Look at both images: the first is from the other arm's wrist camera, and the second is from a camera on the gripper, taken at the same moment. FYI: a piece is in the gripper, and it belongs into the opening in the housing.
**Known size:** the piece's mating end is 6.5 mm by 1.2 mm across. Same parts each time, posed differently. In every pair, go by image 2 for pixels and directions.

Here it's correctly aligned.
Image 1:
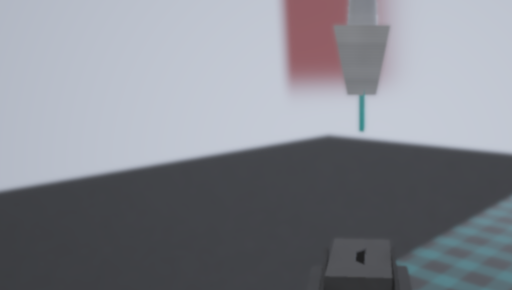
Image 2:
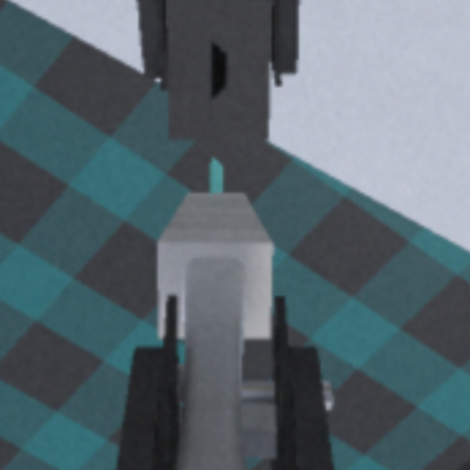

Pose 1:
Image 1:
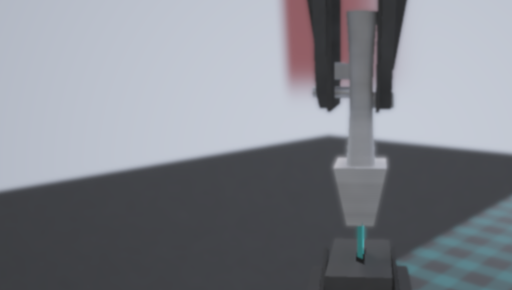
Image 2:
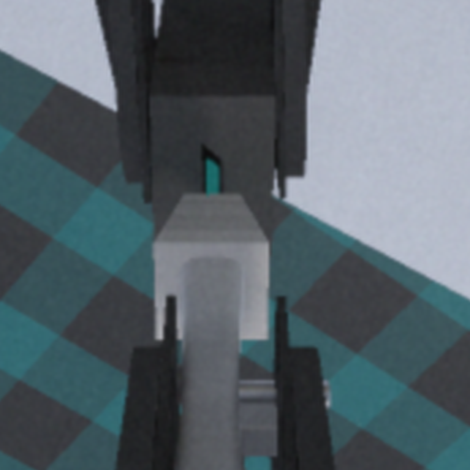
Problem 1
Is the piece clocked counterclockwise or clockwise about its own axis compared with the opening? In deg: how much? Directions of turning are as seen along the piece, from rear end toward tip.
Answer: 0°

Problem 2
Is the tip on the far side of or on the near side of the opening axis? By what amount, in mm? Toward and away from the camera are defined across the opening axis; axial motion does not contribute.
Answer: 0.1 mm to the near side

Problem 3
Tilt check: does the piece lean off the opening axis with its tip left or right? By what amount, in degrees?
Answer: 0°

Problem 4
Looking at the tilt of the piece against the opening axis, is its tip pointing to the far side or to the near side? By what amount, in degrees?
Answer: 0°

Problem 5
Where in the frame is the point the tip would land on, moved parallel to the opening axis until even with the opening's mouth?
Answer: (212,178)

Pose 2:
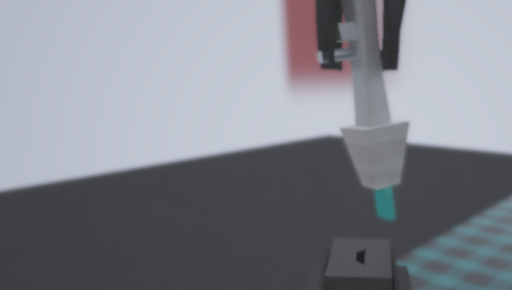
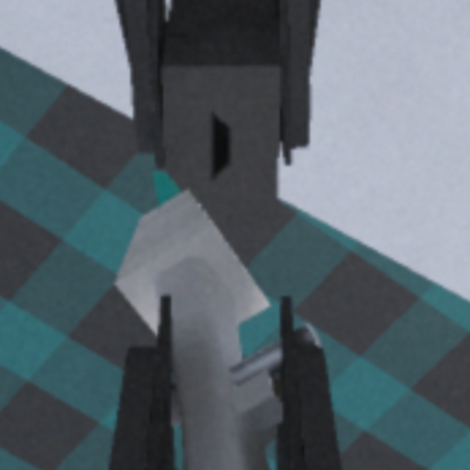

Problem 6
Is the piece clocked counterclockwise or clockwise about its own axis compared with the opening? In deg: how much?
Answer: 31° counterclockwise

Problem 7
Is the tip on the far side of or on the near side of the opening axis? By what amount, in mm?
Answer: 0.7 mm to the far side

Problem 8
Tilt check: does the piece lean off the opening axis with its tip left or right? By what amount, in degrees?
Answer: 8° left

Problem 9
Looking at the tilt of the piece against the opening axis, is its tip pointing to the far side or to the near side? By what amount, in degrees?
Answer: 1° to the far side

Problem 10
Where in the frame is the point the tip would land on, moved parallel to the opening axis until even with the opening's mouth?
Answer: (176,149)

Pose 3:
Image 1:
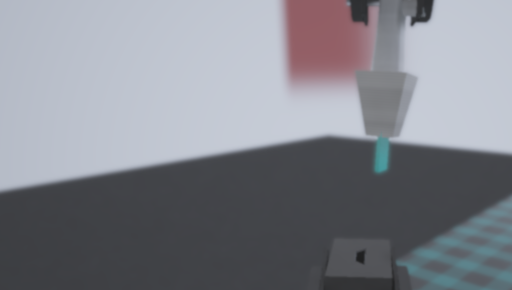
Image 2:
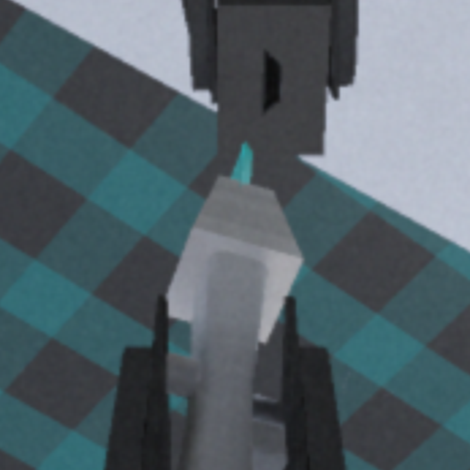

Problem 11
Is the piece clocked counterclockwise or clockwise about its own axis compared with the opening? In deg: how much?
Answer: 17° clockwise

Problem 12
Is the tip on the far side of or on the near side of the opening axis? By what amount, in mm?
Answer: 0.4 mm to the far side

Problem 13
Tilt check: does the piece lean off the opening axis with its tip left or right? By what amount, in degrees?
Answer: 4° right

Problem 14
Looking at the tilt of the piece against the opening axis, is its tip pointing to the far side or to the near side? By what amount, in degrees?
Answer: 4° to the near side

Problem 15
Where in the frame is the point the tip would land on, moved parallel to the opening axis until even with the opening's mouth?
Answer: (240,87)

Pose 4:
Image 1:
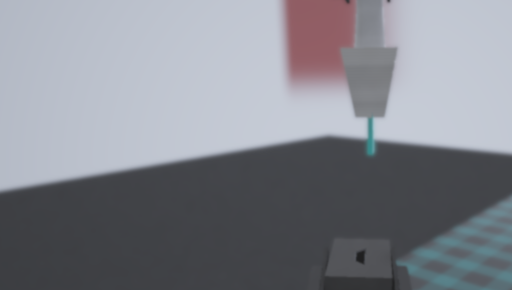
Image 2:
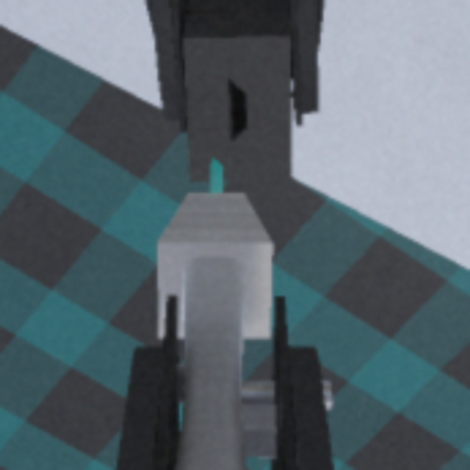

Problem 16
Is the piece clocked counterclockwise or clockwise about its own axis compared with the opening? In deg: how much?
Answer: 2° clockwise

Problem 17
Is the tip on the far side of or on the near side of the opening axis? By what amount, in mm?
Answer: 2.7 mm to the near side

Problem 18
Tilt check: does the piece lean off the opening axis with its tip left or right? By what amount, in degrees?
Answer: 1° left

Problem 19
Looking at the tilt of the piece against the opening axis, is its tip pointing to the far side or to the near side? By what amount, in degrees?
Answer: 2° to the near side

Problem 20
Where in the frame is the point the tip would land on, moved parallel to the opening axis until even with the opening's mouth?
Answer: (222,91)

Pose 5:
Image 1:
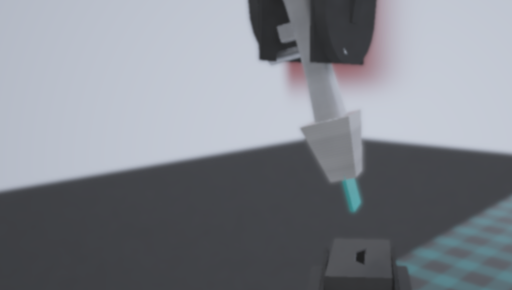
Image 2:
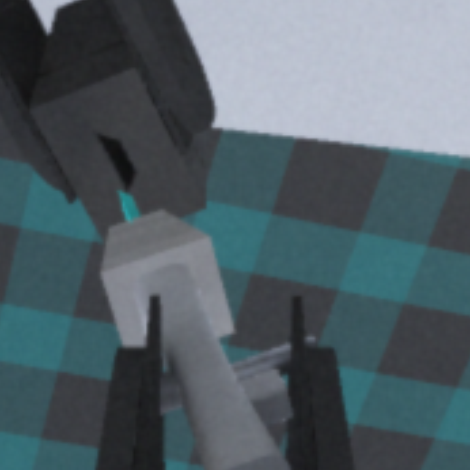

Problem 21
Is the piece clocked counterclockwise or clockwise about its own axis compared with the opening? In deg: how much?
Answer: 11° clockwise

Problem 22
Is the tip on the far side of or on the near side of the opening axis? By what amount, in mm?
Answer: 0.5 mm to the far side

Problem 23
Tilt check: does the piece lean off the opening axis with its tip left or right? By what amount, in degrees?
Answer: 13° left

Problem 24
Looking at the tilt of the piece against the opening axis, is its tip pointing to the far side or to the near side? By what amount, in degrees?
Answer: 8° to the far side

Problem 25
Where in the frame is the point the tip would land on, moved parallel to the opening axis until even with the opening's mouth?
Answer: (134,165)
